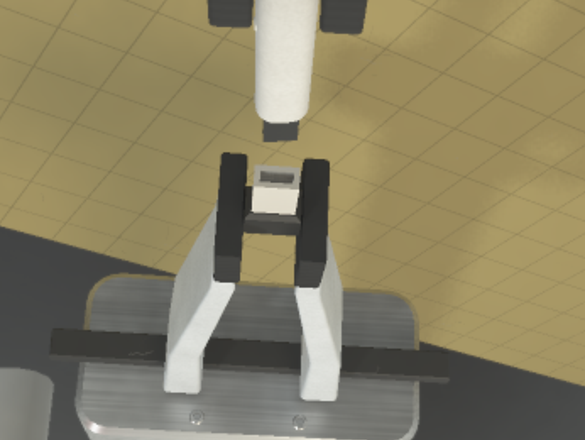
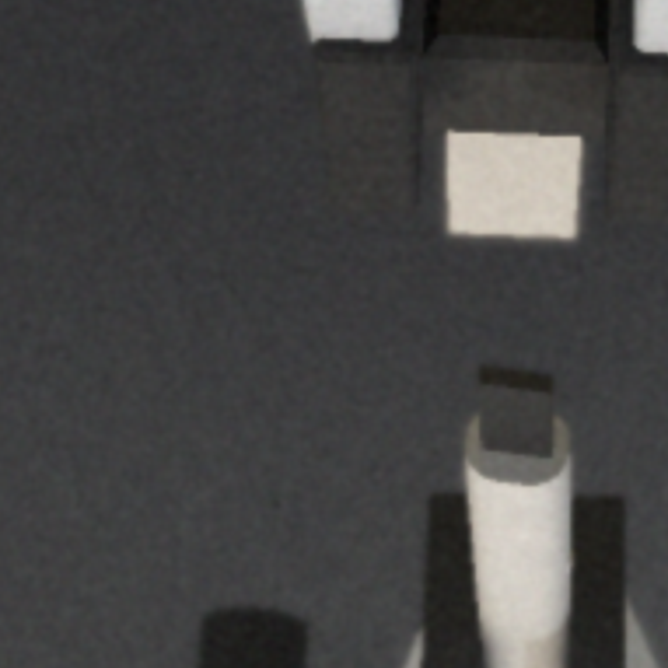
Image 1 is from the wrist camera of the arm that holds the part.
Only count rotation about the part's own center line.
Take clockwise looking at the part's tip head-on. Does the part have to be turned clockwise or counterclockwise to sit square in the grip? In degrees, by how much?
Counterclockwise, 7 degrees

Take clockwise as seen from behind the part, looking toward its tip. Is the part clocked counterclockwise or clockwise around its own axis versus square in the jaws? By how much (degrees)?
Counterclockwise, 7 degrees

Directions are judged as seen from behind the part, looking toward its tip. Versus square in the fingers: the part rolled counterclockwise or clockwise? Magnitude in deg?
Counterclockwise, 7 degrees

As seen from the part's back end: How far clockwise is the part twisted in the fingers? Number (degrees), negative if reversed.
-7
